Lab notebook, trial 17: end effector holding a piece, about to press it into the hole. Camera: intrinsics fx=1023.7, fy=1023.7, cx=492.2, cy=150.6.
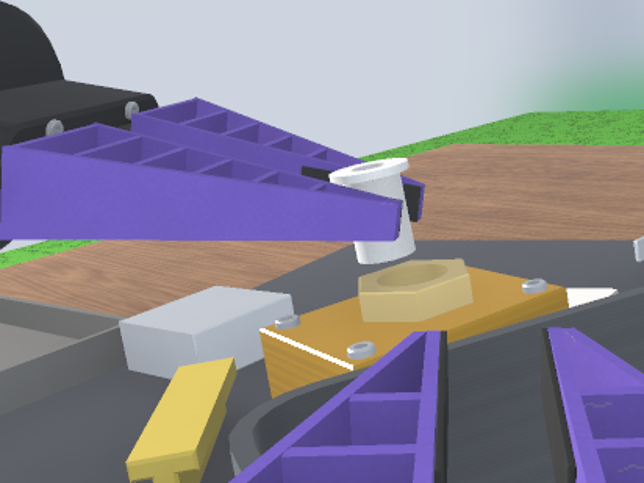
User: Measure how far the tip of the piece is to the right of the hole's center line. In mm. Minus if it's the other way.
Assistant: -5.4
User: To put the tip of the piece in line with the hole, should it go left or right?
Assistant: right
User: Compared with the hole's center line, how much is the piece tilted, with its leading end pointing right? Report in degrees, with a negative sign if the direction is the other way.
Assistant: 2
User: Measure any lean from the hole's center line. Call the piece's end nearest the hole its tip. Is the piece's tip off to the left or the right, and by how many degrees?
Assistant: The right, 2°
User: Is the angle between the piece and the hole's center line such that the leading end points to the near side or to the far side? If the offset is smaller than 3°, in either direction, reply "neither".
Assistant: neither
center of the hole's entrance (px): (412, 275)
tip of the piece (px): (386, 255)
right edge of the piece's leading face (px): (415, 248)
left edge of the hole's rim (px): (376, 281)
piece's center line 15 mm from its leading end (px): (374, 197)
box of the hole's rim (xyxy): [376, 264, 448, 286]
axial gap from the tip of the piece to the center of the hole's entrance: 5.7 mm
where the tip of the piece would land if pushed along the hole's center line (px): (390, 277)
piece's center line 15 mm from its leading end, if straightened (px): (377, 196)
